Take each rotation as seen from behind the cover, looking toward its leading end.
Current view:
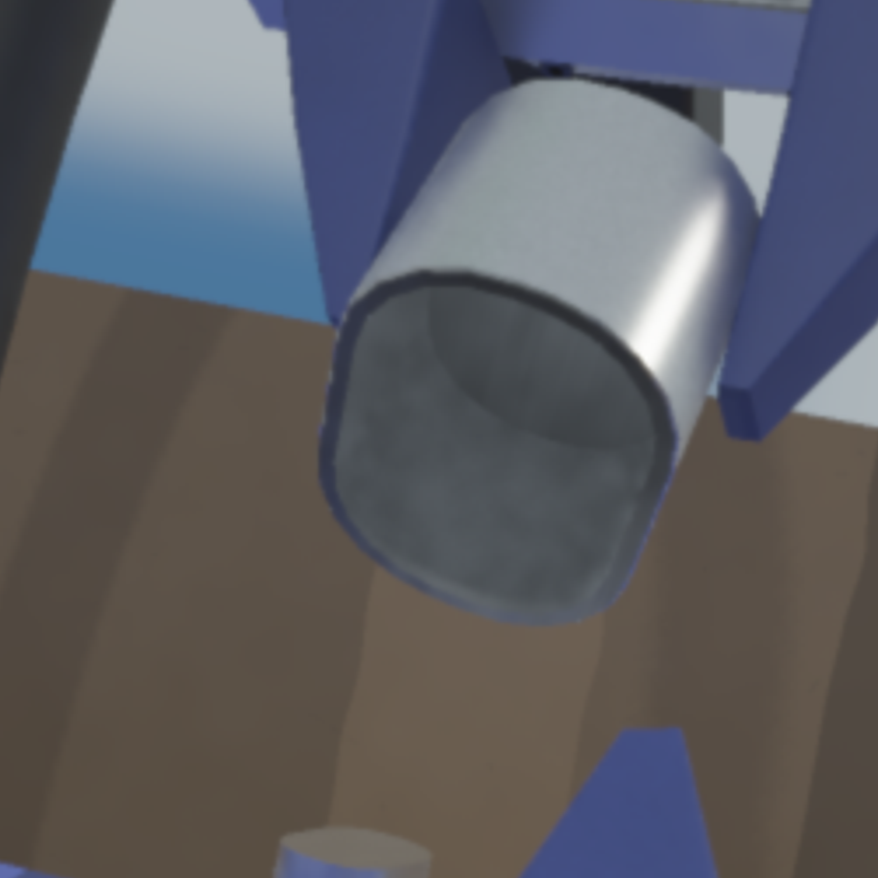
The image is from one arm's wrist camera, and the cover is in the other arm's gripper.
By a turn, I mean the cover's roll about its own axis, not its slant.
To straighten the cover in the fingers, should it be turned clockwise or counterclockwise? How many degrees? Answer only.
Clockwise, 17°
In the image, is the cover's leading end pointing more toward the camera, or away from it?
Toward
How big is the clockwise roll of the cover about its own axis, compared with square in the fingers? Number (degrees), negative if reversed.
-17
